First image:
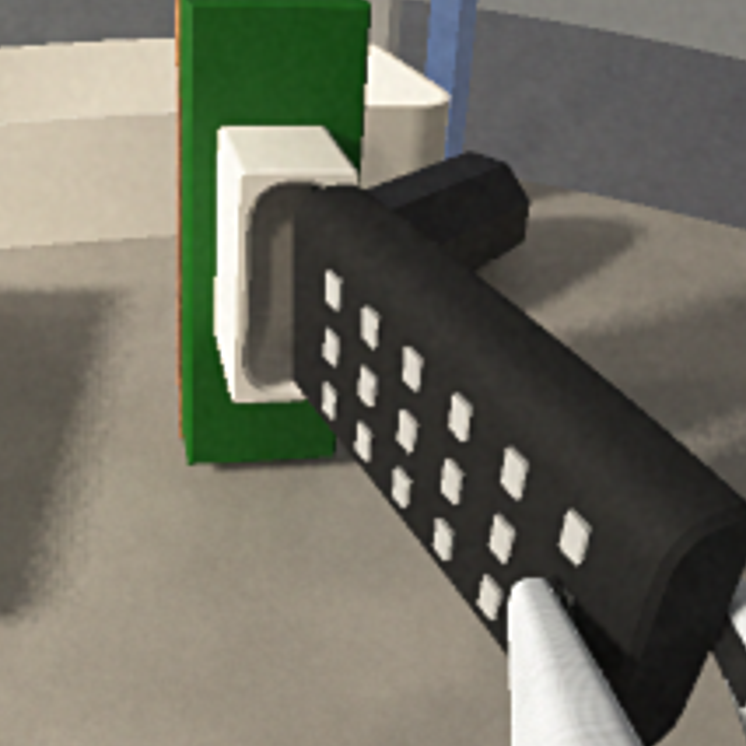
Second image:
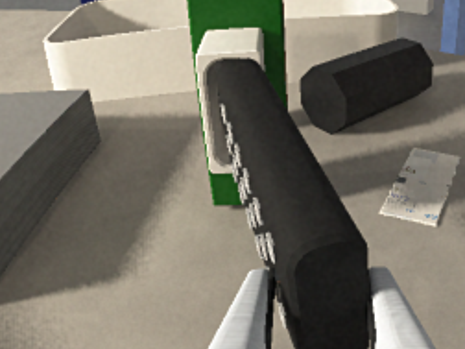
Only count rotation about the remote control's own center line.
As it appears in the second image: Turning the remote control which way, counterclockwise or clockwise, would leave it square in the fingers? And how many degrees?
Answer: Clockwise, 3.1°
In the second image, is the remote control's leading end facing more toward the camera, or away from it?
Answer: Away
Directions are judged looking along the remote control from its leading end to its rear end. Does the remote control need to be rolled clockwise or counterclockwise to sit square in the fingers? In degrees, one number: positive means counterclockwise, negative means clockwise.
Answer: 3.1
